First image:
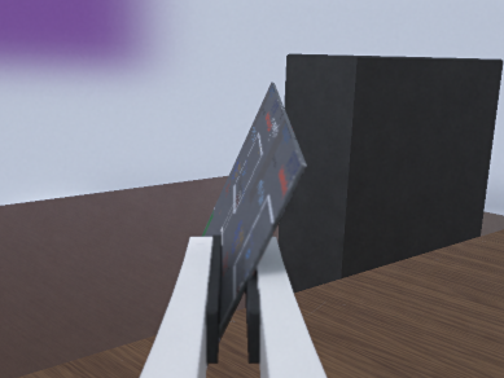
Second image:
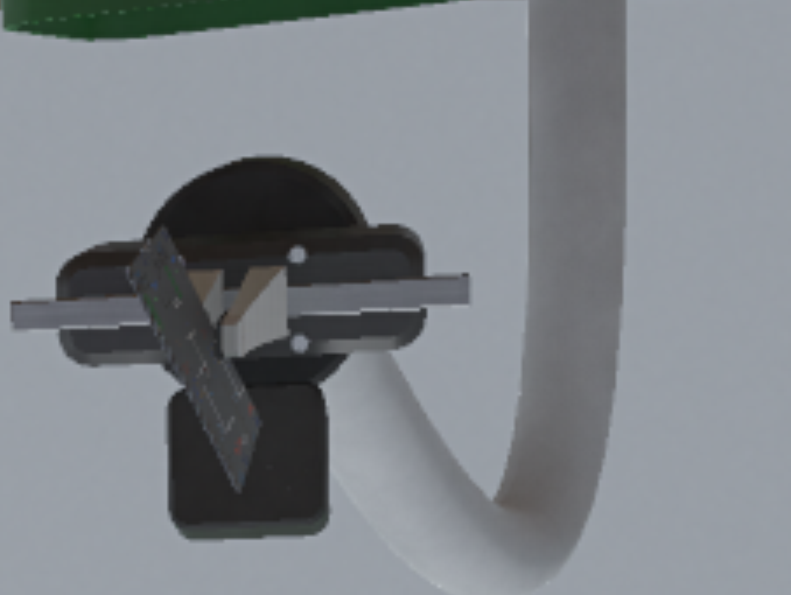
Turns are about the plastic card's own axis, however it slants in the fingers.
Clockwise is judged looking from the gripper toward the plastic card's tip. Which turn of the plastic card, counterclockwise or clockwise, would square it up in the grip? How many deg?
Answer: Counterclockwise, 24°
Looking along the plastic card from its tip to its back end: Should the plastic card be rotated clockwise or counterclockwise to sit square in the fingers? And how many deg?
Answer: Clockwise, 24°
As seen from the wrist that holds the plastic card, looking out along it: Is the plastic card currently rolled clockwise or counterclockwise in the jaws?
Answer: Clockwise
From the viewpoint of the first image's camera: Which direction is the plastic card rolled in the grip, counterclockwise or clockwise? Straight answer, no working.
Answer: Clockwise
